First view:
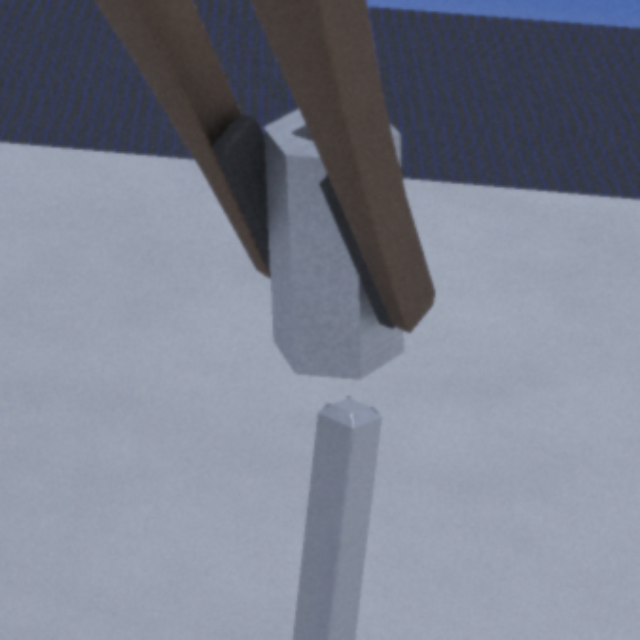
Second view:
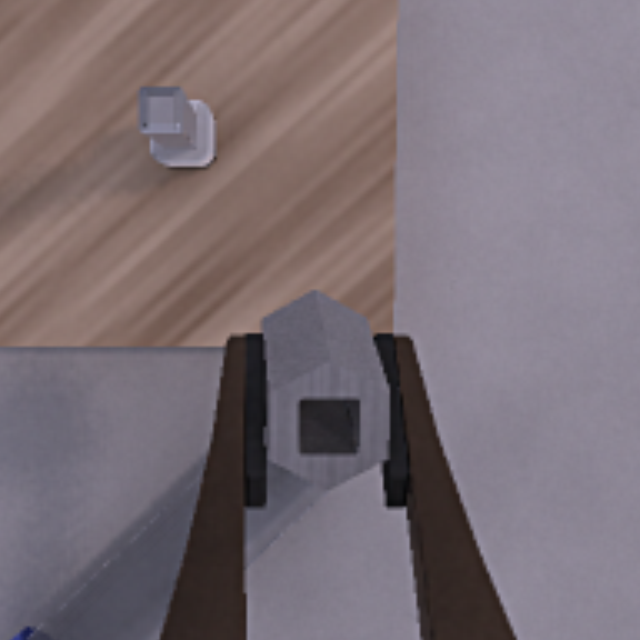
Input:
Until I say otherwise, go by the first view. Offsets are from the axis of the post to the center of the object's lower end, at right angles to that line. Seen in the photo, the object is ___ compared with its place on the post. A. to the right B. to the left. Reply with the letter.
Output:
B
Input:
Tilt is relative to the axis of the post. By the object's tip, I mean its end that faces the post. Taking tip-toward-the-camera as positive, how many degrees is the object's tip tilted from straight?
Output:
-10 degrees
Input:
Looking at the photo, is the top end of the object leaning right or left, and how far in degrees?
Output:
Left, 7°
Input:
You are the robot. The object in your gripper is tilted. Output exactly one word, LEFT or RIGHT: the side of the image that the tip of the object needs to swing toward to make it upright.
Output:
LEFT
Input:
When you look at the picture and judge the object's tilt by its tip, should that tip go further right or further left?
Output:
The tip should go further left.
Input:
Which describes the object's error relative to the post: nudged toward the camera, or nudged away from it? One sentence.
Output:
It's nudged toward the camera.
